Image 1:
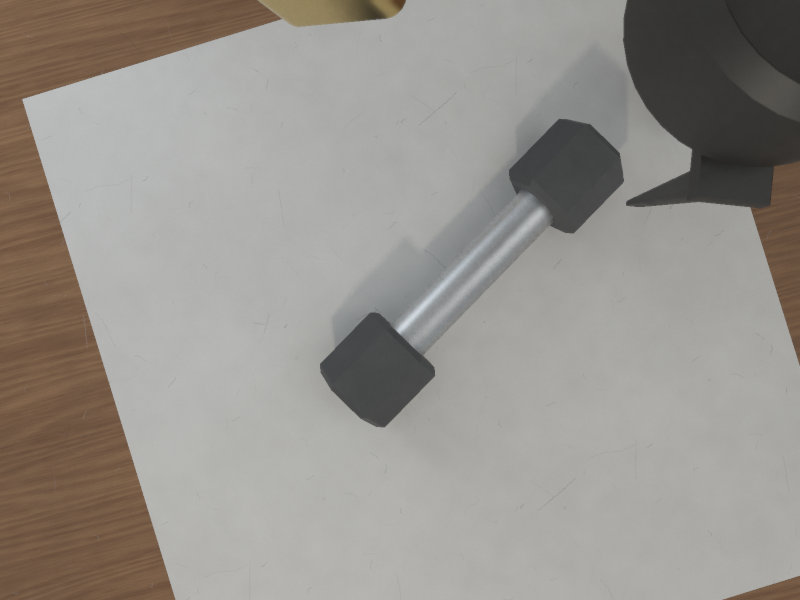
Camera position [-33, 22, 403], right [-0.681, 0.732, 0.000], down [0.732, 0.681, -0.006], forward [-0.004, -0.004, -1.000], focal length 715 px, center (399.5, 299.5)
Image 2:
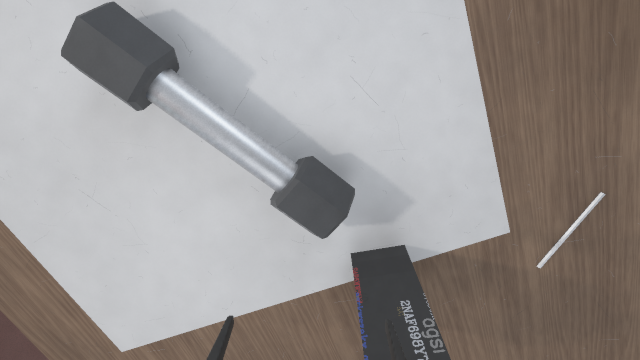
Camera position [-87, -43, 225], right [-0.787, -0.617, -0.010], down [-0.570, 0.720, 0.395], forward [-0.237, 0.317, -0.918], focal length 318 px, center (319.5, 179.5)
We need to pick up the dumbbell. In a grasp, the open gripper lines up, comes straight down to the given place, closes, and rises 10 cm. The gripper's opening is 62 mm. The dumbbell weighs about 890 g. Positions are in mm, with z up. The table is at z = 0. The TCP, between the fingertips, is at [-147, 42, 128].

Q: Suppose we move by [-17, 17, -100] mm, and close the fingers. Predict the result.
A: A finger catches its edge, and pushes it aside.

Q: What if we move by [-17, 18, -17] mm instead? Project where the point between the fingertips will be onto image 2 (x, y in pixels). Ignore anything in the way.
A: [316, 330]

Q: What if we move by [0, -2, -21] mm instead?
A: [313, 283]

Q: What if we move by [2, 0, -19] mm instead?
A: [307, 285]

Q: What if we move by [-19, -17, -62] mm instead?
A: [357, 234]

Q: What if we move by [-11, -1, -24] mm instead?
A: [331, 292]

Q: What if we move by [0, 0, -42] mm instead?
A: [312, 257]

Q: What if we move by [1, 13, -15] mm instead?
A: [292, 310]
